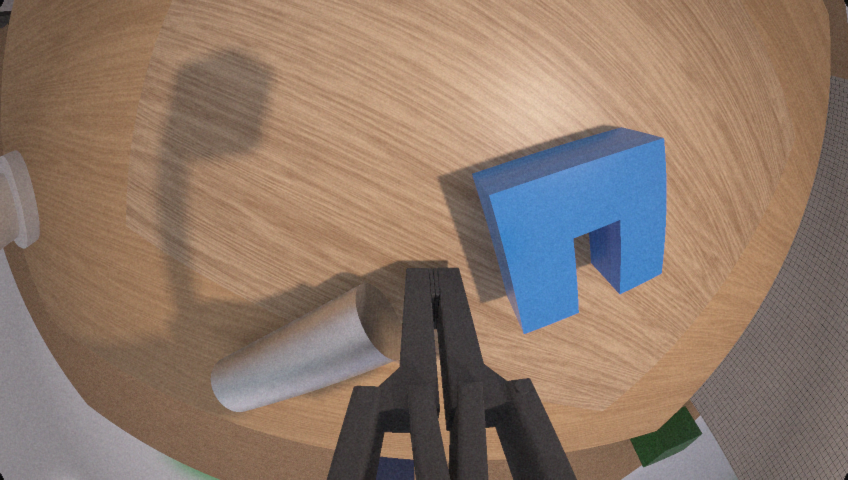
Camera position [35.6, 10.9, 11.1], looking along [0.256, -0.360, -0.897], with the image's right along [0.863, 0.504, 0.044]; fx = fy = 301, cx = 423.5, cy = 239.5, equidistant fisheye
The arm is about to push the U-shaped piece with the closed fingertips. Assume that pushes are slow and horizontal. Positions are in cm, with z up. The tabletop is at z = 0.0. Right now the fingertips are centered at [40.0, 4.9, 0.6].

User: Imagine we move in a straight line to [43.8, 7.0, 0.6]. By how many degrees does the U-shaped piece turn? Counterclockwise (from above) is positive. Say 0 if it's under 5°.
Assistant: 23

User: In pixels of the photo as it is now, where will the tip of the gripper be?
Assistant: [527, 283]
